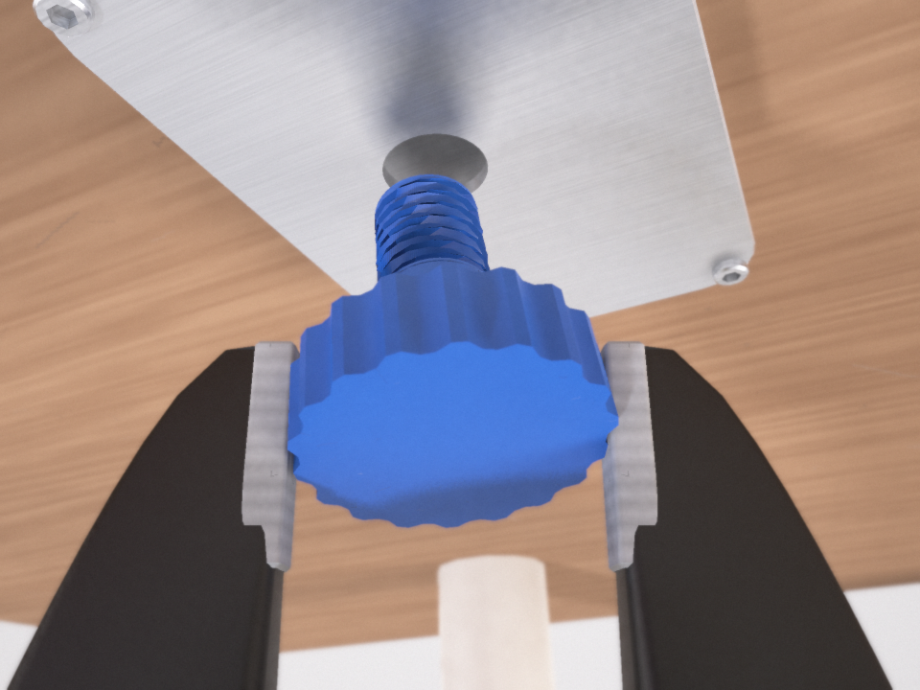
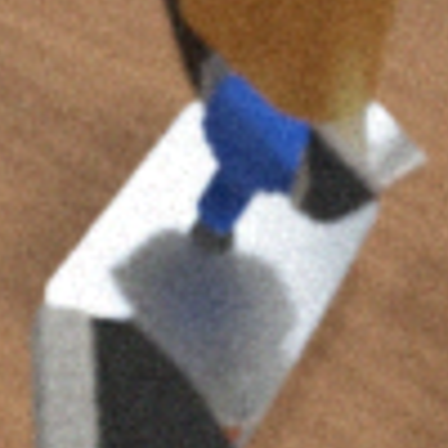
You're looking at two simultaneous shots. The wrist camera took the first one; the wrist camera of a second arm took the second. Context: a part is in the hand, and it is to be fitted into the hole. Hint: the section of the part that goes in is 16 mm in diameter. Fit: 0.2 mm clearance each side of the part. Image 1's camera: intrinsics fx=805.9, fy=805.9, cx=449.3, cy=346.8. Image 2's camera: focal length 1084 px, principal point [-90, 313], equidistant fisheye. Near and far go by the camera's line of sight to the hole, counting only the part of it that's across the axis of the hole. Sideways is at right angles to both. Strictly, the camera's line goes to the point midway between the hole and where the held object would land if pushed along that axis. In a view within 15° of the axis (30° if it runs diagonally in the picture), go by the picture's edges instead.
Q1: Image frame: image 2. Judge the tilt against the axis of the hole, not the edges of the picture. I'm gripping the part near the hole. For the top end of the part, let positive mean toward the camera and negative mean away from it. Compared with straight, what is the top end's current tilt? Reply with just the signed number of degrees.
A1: -8

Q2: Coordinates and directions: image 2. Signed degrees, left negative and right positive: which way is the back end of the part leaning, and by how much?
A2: +11°

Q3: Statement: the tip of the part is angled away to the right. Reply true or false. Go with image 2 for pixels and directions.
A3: false

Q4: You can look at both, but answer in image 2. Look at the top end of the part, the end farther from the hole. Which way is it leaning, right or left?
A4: Right

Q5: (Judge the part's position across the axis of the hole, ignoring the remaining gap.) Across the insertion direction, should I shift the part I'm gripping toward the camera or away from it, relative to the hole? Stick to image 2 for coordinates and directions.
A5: I should shift it toward the camera.

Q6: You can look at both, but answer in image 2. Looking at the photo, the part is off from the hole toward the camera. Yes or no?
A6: No

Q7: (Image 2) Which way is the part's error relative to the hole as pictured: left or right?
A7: Left

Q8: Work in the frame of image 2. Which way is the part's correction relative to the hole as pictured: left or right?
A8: Right

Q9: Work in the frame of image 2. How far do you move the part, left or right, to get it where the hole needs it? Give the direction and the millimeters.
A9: 1 mm right
